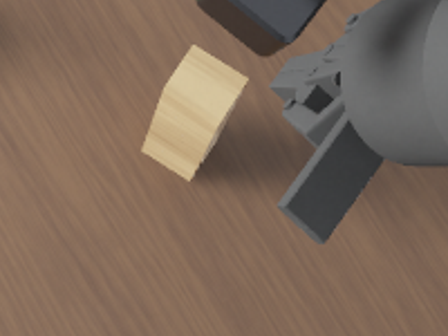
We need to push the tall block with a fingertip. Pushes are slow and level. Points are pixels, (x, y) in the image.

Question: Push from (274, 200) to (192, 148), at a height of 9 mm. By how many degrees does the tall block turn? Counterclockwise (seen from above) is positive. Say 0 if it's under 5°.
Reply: 0
